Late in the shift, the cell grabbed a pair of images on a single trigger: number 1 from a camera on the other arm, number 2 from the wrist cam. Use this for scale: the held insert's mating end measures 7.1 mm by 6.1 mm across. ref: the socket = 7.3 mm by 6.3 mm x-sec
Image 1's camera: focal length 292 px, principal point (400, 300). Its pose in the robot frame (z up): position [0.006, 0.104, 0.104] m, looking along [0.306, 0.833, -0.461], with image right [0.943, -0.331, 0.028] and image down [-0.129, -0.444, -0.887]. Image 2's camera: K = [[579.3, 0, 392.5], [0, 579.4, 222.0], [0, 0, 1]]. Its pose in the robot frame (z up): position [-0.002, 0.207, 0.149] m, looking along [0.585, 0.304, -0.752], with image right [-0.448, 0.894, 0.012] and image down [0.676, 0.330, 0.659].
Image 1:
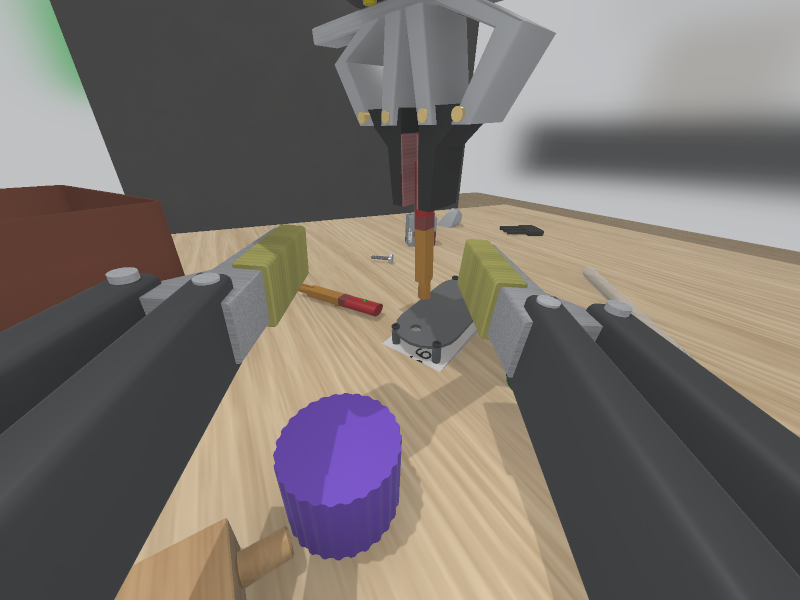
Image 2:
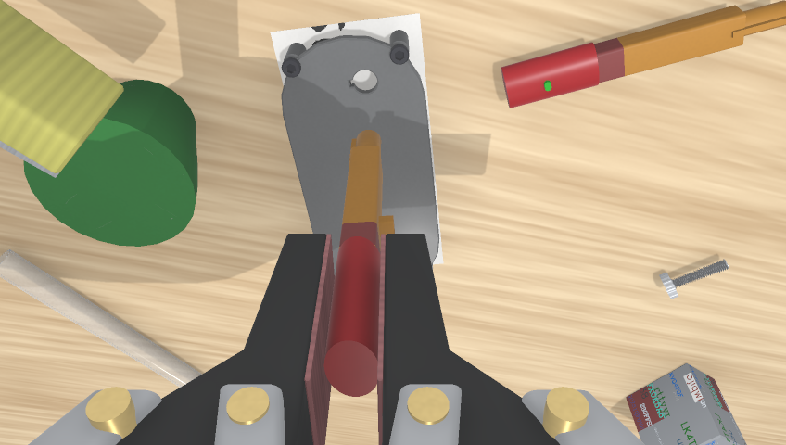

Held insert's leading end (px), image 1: (423, 297)
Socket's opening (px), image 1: (415, 327)
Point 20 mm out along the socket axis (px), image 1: (415, 298)
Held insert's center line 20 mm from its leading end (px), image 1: (424, 264)
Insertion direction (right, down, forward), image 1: [0.03, 0.85, 0.53]
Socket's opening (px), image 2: (365, 82)
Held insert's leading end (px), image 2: (368, 140)
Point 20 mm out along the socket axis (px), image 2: (361, 116)
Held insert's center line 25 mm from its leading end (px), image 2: (364, 196)
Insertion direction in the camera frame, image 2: [0.00, -0.58, 0.81]
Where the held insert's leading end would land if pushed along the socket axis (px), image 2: (370, 111)
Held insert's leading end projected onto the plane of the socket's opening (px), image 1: (423, 320)
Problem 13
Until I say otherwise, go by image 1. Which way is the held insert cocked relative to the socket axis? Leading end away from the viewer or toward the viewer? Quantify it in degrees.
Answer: 0°
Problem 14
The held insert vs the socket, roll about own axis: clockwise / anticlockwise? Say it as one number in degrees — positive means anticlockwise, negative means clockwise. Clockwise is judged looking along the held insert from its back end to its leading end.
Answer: -3
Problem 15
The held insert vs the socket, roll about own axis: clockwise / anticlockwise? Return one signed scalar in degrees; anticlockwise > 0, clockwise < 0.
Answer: -3
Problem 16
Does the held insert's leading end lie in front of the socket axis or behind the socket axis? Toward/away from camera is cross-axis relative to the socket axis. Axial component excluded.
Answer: Behind
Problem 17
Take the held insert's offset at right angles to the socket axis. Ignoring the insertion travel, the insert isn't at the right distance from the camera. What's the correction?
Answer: Bring it closer to the camera.
